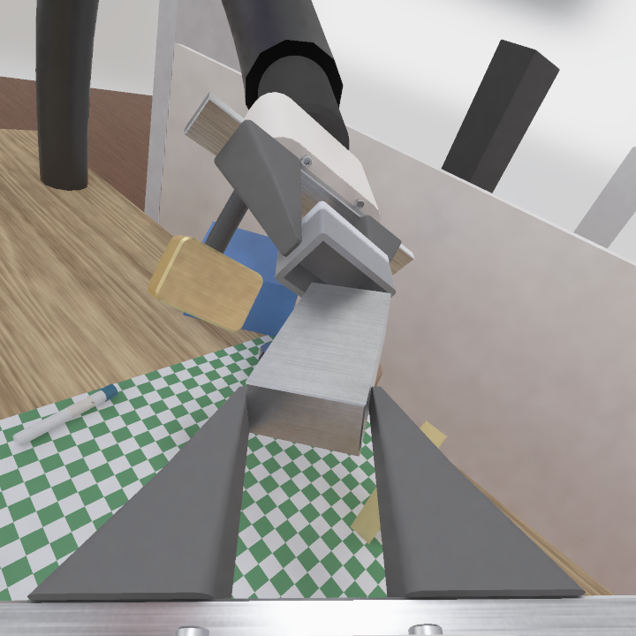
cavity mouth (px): (336, 285)
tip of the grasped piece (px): (349, 307)
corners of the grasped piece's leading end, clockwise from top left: (312, 281), (391, 292), (385, 332), (310, 320)
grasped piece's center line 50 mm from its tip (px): (314, 391)
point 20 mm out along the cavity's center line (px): (339, 322)
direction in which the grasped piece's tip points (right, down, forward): [0.24, -0.45, 0.86]
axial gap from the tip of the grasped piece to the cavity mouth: 8.3 mm
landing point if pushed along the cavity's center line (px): (347, 292)
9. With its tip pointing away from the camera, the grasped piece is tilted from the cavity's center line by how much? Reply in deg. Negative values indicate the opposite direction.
17
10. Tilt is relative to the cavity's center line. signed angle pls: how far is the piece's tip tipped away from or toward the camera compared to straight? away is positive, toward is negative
+17°
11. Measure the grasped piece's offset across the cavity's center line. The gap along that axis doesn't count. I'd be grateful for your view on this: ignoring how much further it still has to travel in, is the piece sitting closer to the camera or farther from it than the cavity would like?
farther
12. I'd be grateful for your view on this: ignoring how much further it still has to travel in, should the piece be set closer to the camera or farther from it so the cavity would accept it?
closer
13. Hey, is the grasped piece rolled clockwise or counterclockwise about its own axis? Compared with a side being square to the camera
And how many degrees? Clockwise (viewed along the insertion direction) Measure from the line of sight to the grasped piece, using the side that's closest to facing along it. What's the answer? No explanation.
counterclockwise, 15 deg
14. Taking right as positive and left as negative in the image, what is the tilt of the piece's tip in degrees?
13°
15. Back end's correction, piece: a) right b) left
a
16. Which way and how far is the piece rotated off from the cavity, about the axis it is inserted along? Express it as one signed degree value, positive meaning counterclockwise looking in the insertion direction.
+42°
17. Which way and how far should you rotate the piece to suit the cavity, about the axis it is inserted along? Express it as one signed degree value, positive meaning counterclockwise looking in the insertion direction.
-42°
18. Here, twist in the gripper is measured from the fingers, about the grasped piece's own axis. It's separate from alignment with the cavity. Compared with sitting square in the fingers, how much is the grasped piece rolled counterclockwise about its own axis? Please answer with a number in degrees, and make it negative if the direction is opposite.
-2
